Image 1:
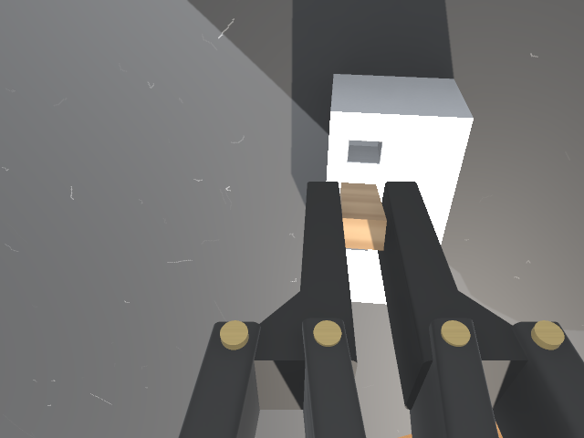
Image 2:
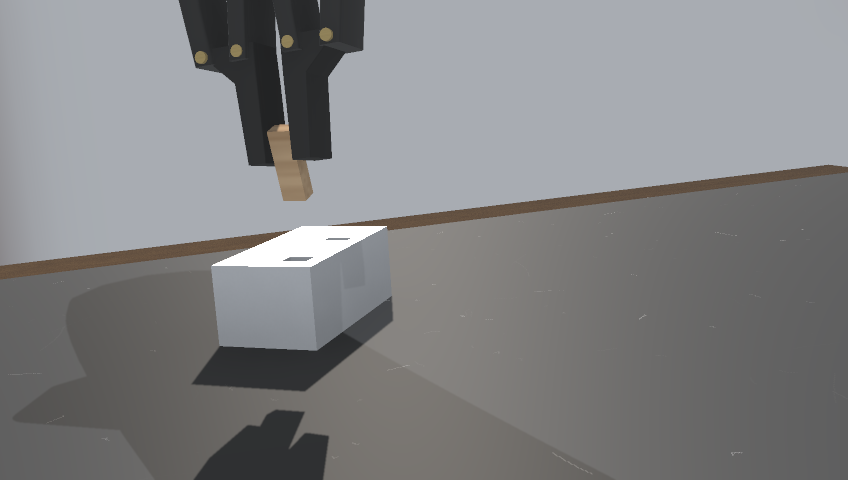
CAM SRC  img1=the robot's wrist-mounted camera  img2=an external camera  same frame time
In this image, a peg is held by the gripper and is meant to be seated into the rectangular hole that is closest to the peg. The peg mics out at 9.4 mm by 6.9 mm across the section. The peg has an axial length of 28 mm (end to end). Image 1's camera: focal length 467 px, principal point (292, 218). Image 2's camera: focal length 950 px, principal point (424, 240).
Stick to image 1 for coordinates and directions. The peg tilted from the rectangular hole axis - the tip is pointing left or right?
Left
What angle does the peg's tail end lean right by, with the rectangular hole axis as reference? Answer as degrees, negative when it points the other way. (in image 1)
2
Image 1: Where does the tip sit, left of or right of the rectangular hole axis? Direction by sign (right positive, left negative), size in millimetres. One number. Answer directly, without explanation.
-2
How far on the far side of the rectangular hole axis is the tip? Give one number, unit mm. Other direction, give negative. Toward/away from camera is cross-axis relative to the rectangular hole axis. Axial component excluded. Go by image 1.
0
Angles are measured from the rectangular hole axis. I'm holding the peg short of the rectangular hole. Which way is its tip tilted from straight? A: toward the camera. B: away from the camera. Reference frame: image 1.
B
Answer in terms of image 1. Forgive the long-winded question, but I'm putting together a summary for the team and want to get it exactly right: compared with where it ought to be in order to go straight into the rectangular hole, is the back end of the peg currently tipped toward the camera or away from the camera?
Toward
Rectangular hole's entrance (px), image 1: (364, 152)
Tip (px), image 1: (357, 195)
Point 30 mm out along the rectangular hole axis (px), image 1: (367, 207)
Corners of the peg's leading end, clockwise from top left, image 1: (340, 182), (376, 184), (373, 208), (339, 206)
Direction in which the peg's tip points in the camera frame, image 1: [0.09, -0.35, 0.93]
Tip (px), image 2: (298, 196)
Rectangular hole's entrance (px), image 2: (297, 259)
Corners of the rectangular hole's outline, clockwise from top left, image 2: (281, 261), (290, 256), (313, 257), (305, 261)
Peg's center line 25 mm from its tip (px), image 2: (283, 135)
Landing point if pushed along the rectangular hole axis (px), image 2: (303, 258)
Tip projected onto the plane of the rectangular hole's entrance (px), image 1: (356, 152)
